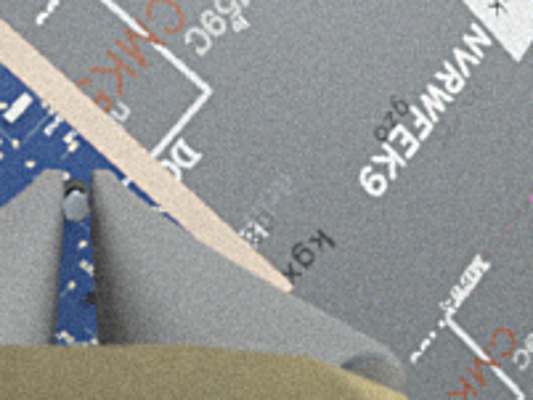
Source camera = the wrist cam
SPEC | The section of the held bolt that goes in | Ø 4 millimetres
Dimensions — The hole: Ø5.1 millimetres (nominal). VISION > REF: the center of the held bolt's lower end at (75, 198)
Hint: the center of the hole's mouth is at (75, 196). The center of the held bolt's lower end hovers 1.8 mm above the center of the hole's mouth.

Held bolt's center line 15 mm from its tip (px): (76, 204)
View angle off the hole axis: 6°
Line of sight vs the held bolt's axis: 6°
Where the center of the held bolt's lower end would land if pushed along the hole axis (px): (75, 197)
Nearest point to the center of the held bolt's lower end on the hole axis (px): (75, 197)
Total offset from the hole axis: 0 mm
